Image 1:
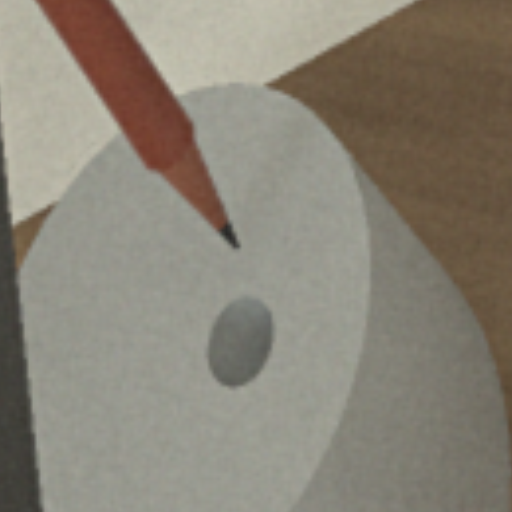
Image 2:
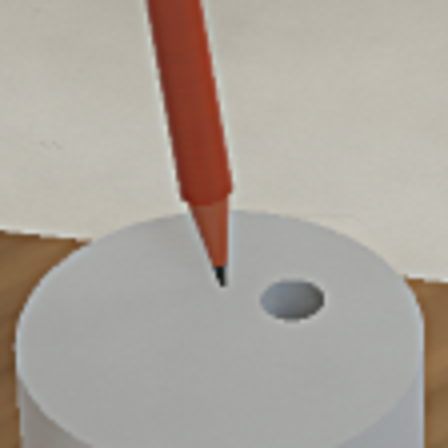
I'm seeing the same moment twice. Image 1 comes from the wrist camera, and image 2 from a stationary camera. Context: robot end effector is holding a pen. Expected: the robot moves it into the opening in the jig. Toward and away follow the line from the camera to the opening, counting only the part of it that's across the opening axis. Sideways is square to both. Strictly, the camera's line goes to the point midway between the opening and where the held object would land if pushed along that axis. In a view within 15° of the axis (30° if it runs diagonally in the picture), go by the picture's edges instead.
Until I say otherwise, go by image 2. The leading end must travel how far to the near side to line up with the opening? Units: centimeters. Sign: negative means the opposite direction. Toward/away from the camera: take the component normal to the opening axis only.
0.35
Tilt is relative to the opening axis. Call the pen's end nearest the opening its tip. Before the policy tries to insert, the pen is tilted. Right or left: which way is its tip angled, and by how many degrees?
Right, 6.7 degrees
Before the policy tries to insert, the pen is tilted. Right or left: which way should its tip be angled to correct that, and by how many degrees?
Left, 6.7 degrees
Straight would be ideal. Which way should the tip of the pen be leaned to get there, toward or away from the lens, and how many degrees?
Away from the lens, 4.8°
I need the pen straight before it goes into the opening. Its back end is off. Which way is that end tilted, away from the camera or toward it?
Away from the camera.
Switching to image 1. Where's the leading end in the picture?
(237, 246)
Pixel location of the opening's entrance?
(240, 340)
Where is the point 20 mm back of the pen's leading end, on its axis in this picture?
(151, 118)
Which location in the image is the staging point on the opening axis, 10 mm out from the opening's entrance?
(191, 284)
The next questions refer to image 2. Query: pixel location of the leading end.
(223, 285)
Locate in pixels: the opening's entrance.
(292, 300)
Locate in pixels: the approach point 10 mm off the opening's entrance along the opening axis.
(291, 244)
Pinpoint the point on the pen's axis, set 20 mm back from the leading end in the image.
(202, 167)
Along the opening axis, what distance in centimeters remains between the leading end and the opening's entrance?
0.02 cm
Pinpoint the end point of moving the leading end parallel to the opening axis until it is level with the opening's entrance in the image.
(223, 286)
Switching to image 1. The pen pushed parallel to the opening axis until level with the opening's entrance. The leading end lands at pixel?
(237, 247)
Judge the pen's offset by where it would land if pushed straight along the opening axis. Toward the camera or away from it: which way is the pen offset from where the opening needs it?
Away
